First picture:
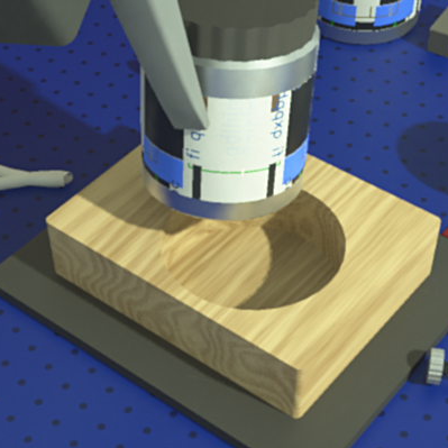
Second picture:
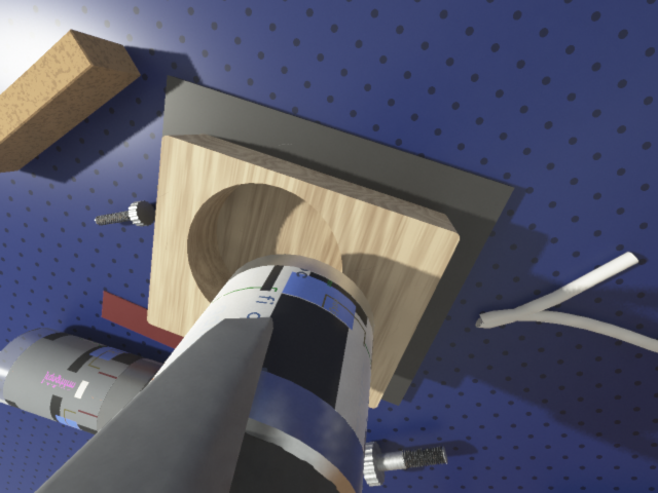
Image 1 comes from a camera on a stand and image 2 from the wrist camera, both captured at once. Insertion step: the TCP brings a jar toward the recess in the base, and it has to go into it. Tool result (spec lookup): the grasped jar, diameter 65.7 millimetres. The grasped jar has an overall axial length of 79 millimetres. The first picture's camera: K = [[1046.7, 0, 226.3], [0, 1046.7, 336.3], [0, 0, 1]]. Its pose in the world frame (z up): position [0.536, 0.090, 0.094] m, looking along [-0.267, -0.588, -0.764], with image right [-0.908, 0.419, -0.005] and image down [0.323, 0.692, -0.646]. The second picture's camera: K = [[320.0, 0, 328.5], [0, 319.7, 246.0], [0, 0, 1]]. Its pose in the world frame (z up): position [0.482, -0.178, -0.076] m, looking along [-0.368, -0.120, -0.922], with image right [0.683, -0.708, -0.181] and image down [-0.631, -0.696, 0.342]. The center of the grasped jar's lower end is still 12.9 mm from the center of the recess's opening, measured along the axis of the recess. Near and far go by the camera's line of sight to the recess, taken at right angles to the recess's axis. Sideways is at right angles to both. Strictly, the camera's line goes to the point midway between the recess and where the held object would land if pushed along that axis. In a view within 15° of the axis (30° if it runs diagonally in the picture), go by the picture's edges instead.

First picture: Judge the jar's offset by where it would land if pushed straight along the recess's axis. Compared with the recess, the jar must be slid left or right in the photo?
Right

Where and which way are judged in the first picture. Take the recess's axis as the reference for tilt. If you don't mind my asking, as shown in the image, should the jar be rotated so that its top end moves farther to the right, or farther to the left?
Its top end should move 3° farther to the left.

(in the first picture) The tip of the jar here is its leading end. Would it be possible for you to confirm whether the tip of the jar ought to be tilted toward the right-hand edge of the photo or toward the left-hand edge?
It ought to be tilted toward the right-hand edge.

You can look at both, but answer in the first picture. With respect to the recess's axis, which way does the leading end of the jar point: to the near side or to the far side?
Near side

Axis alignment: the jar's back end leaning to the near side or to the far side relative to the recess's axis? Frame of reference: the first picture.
Far side

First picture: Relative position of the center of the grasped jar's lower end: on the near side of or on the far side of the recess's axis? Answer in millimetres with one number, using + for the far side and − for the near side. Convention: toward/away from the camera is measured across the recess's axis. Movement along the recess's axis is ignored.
23.6
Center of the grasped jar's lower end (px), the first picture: x=222, y=177
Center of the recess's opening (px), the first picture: x=253, y=241
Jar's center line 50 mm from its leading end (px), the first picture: x=228, y=64
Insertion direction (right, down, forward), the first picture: [0.00, 0.65, 0.76]
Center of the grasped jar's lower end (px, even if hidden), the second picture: x=297, y=317
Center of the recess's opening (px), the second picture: x=261, y=264
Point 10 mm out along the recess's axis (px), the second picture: x=253, y=273
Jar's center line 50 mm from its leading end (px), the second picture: x=254, y=431
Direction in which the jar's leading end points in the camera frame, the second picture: [0.17, -0.48, 0.86]
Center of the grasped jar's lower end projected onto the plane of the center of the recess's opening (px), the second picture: x=305, y=302
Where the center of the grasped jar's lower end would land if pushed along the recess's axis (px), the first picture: x=222, y=201

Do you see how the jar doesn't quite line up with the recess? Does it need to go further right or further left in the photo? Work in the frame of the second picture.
It needs to go further left.

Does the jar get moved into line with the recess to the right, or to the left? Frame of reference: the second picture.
left

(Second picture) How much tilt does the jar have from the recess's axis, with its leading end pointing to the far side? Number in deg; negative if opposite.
-7
